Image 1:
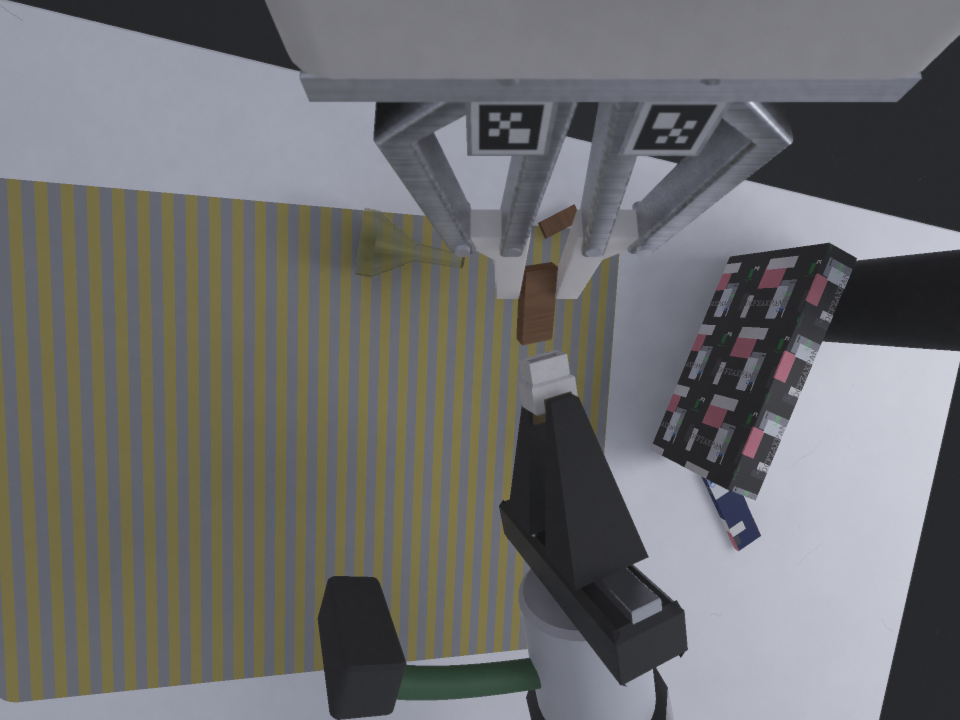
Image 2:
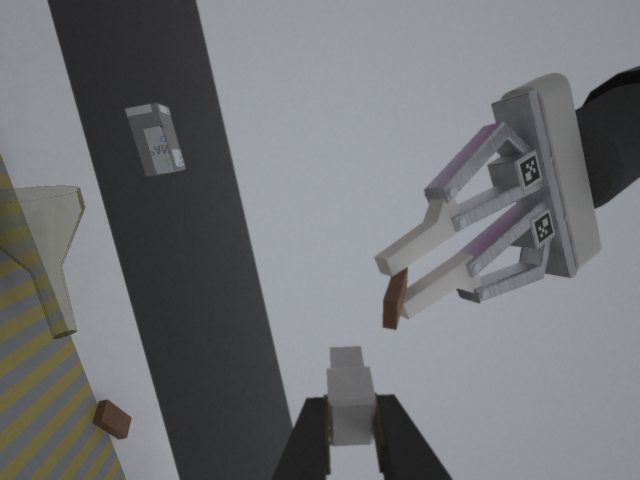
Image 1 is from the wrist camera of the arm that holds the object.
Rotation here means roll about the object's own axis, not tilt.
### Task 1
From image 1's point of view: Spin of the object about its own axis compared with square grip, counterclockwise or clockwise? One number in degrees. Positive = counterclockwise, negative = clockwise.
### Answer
+21

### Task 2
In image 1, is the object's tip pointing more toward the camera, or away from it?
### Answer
away

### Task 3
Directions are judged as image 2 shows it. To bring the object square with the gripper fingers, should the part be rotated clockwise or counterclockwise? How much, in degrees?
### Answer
counterclockwise, 21°

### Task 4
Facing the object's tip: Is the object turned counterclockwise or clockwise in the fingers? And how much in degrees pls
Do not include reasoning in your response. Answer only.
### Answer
clockwise, 21°
